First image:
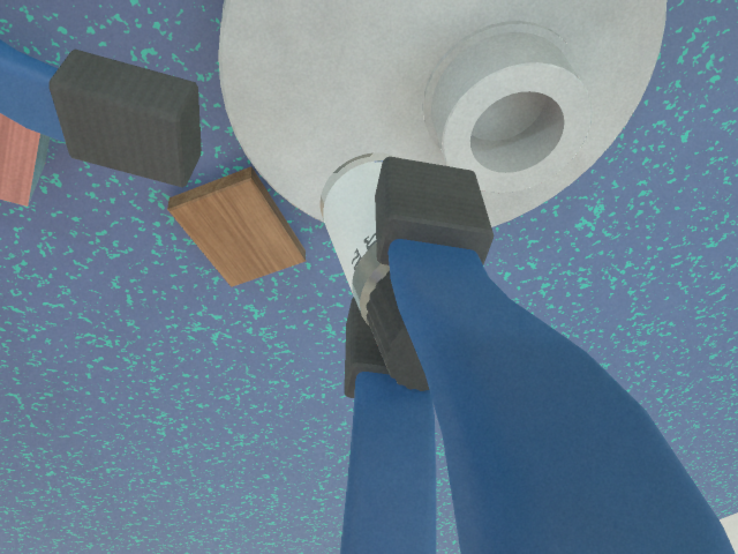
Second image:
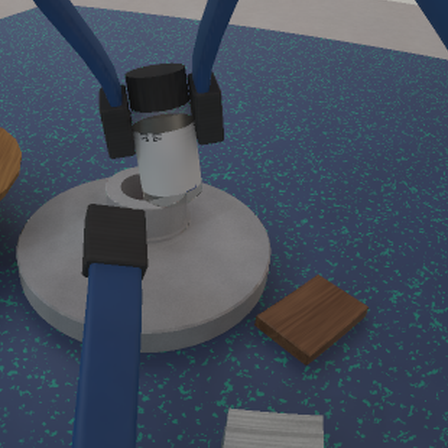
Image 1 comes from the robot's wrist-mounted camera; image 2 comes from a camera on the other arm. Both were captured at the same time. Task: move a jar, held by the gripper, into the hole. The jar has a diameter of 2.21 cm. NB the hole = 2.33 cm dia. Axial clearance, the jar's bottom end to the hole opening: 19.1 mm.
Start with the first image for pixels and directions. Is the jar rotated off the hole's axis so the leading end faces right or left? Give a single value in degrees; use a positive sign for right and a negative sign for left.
-11
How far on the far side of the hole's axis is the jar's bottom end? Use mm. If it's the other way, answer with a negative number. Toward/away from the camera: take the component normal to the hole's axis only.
-13.1
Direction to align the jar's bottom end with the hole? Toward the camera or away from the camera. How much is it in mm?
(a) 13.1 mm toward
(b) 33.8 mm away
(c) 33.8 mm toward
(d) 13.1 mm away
d
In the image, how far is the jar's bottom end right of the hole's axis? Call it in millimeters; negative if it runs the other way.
-36.8
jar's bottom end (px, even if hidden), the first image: [367, 193]
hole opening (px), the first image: [517, 134]
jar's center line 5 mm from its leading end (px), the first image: [373, 205]
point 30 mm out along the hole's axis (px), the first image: [554, 214]
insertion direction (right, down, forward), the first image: [-0.11, -0.72, 0.68]
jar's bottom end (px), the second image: [173, 196]
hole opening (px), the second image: [146, 186]
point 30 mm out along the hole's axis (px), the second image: [146, 126]
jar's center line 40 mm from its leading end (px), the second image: [158, 92]
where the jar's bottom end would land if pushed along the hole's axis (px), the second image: [172, 236]
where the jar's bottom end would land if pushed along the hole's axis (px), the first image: [358, 143]
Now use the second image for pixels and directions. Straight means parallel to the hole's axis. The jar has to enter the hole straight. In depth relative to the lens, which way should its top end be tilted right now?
Toward the lens
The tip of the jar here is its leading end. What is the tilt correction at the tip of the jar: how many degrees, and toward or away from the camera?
8° away from the camera
